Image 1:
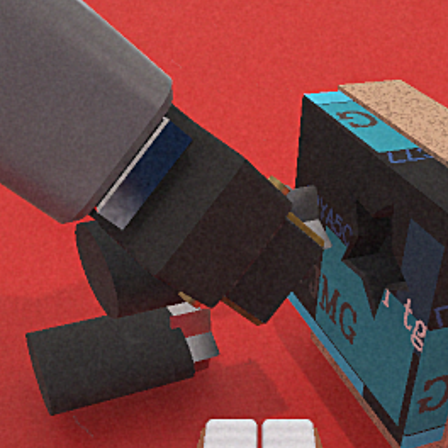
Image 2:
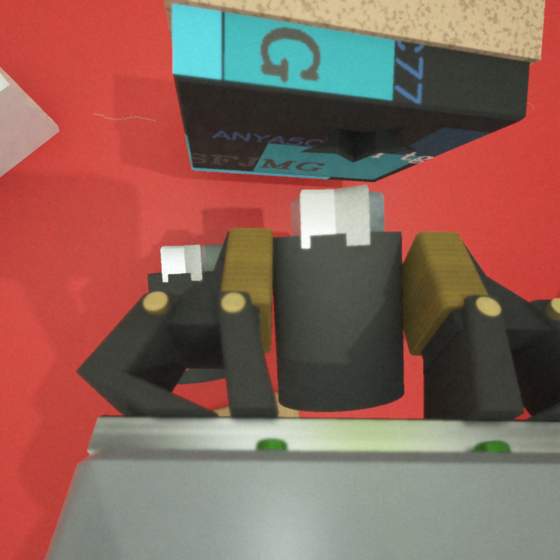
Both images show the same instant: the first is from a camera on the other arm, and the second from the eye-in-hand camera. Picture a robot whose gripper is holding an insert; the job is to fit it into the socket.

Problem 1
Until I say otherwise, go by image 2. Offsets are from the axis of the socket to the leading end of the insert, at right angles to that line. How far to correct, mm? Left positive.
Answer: -6 mm

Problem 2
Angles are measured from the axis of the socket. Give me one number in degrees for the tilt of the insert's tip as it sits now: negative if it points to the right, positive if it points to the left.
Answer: +4°

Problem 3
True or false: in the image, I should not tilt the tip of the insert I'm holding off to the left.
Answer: True

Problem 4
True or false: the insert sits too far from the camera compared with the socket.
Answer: False
